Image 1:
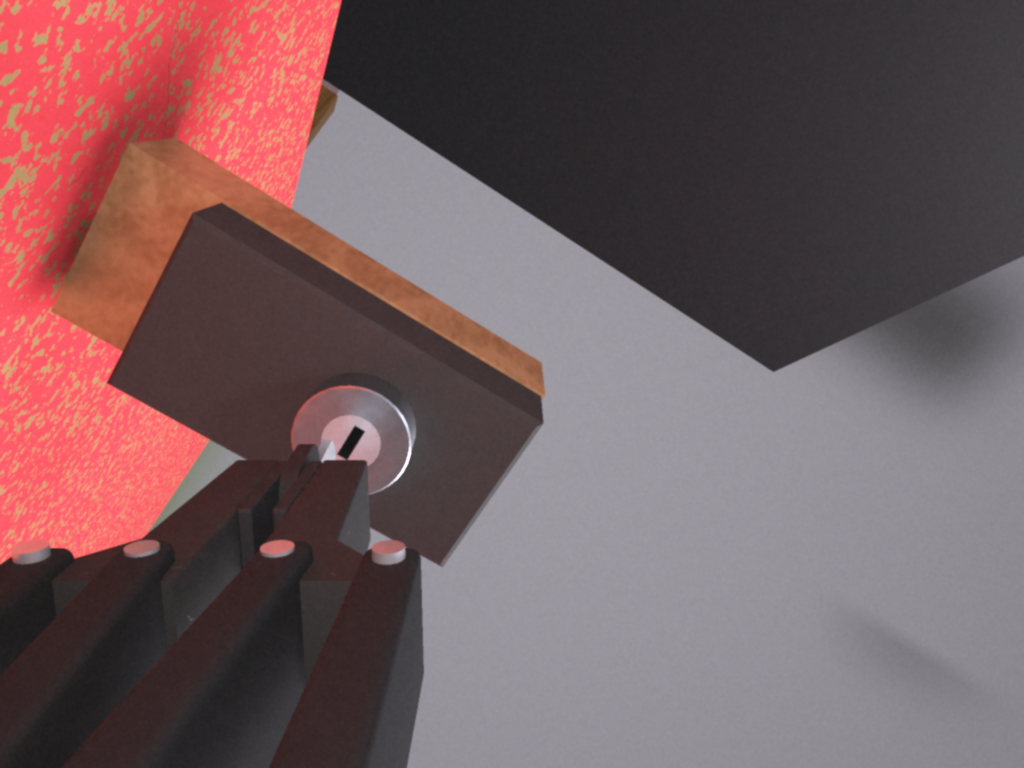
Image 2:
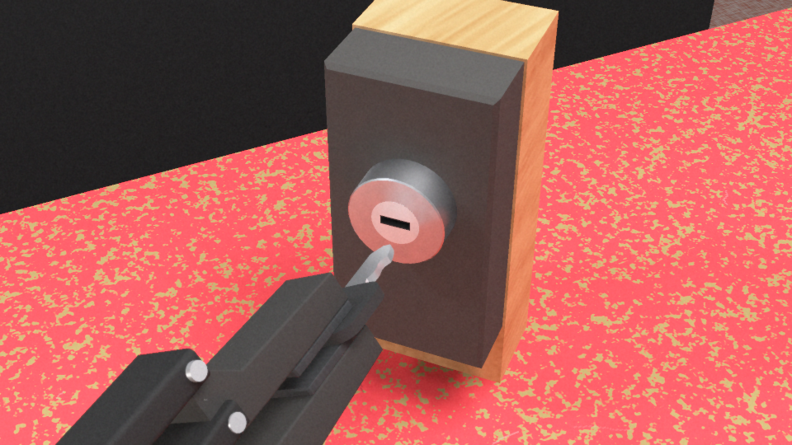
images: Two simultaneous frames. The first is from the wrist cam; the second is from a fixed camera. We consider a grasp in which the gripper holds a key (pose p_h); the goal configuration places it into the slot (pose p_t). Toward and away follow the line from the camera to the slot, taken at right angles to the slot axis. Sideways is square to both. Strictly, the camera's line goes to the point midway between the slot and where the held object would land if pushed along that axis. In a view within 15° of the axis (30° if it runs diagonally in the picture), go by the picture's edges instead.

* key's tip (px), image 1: [330, 452]
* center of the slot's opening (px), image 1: [351, 442]
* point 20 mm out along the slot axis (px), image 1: [333, 479]
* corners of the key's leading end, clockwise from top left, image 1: [325, 447], [335, 447], [335, 457], [326, 457]
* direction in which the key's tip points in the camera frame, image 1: [-0.03, -0.28, 0.96]
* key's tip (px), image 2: [388, 248]
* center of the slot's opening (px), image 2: [395, 222]
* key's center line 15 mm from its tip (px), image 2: [363, 281]
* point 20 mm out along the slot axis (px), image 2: [365, 266]
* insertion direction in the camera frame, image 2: [0.38, -0.57, 0.73]
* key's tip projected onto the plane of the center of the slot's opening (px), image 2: [398, 232]
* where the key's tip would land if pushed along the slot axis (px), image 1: [337, 439]
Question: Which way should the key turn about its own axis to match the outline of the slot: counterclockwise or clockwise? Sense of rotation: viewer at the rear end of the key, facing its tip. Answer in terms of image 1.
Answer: clockwise
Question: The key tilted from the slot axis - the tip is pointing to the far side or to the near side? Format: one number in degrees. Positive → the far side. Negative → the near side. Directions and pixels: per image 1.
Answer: 3
